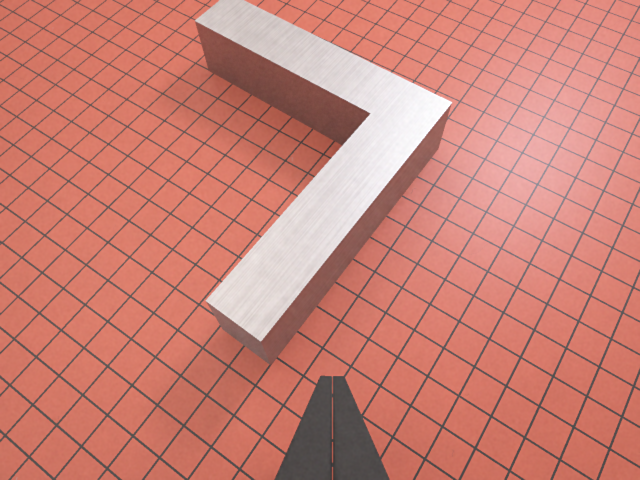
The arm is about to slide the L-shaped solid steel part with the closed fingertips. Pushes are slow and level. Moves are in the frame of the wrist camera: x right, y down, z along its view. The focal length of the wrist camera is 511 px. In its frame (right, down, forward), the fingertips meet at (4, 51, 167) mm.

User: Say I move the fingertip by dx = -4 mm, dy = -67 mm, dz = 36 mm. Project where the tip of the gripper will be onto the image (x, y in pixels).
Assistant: (320, 199)

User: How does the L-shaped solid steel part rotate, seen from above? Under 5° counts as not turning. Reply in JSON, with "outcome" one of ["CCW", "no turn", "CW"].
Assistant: {"outcome": "CW"}

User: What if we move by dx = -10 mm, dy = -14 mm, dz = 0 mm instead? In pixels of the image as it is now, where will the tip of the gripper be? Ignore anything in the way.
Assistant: (302, 353)

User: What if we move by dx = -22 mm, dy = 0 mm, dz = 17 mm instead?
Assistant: (269, 380)
